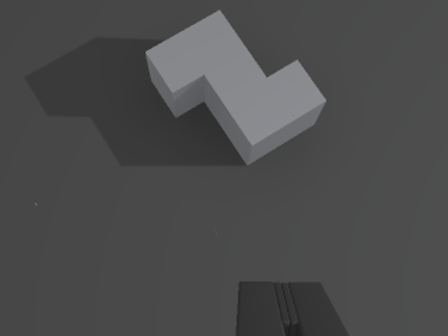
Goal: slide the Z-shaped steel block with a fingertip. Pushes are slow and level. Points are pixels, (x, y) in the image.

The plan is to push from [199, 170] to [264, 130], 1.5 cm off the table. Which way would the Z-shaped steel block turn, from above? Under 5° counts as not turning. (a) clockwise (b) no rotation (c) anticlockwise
c
